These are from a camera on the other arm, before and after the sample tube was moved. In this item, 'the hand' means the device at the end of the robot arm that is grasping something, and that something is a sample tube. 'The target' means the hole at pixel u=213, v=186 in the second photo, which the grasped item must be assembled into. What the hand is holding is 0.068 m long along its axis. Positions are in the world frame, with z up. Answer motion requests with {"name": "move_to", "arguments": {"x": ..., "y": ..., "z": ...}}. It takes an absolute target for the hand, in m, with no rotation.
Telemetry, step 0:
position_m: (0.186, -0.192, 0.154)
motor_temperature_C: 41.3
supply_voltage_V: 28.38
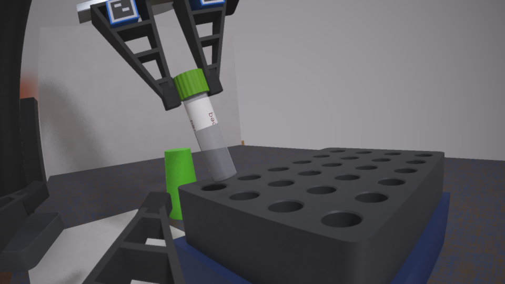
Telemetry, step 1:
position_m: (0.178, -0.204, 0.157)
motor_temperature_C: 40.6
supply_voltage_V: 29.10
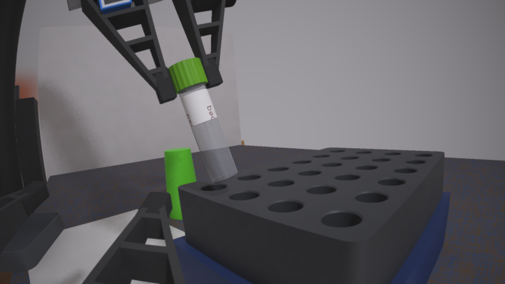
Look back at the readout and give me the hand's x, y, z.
(0.178, -0.204, 0.157)

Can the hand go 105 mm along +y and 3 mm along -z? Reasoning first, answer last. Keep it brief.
Now at (0.178, -0.204, 0.157)
Move by (0.000, 0.105, -0.003)
x: 0.178 + 0.000 = 0.178
y: -0.204 + 0.105 = -0.099
z: 0.157 - 0.003 = 0.154
Final answer: {"name": "move_to", "arguments": {"x": 0.178, "y": -0.099, "z": 0.154}}
